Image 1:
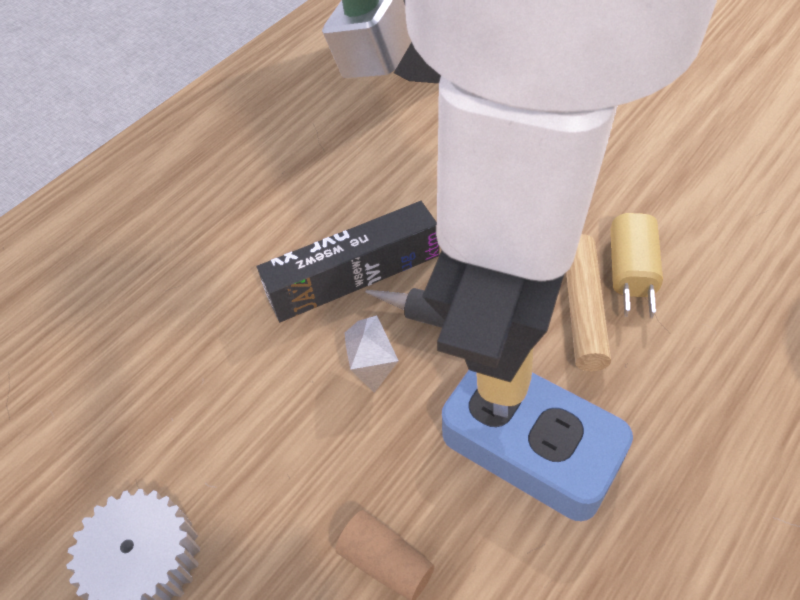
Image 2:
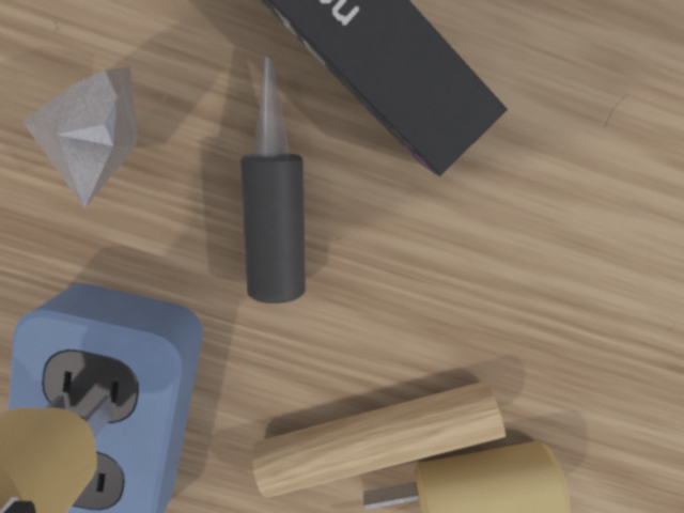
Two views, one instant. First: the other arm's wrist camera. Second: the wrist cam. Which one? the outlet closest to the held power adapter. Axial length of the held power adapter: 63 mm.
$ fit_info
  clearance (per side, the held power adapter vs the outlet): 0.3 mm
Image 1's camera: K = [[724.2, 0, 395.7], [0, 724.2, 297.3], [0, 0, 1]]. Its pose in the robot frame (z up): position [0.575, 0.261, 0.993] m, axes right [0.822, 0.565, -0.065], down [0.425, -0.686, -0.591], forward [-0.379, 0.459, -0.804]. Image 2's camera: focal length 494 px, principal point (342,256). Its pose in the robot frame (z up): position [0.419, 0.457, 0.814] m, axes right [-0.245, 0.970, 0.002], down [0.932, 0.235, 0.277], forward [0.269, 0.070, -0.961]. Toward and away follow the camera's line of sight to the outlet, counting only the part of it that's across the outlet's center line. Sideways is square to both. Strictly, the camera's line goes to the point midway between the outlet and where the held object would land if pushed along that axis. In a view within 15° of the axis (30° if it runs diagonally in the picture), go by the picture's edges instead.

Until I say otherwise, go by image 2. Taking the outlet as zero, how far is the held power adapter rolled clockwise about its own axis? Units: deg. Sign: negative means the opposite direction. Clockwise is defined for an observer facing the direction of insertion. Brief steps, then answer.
Across its tip, its midline runs from (60,405) to (112,405)
Matched to the outlet, that would run from (60,399) to (112,411)
So it's rolled about 14° anticlockwise
So: -14

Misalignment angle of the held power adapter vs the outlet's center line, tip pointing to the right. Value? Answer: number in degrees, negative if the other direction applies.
2

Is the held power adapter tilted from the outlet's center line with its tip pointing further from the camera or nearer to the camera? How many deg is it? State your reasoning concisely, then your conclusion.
If it were straight, the held power adapter would be seen about 41° from end-on
It's seen about 39° from end-on
Its rear end leans 41 - 39 = 2° nearer to the camera, so its tip points further from the camera
So: further, 2°

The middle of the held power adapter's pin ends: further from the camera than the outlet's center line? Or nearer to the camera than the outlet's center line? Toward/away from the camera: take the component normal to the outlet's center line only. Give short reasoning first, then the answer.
Image 2: tip at (86,405), outlet at (90,387)
Image 1: tip at (504,403), outlet at (495,400)
Let g be the gap along the axis, d the offset away from image 2's camera, and s the offset to the right in image 2
s ≈ 2.4 mm
In image 2 it looks 4.2 mm out along the axis: 0.64 g + 0.77 d - 0.01 s = 4.2
In image 1 it looks -0.5 mm out along the axis: 0.47 g - 0.71 d + 0.52 s = -0.5
Solving: g = 2.0 mm, d = 3.8 mm
So: further
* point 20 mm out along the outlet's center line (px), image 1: (497,379)
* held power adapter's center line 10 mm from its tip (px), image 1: (504,392)
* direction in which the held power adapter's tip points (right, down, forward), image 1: [0.12, 0.61, 0.79]
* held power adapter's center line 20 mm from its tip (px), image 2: (43,449)
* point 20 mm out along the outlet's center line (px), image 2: (49,432)
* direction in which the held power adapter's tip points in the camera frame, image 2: [-0.01, -0.22, 0.98]
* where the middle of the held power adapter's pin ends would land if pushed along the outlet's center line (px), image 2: (89,401)
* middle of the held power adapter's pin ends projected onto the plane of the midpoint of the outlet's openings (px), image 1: (504,405)

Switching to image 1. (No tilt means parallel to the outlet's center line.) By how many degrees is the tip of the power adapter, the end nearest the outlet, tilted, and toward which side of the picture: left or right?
3° to the right
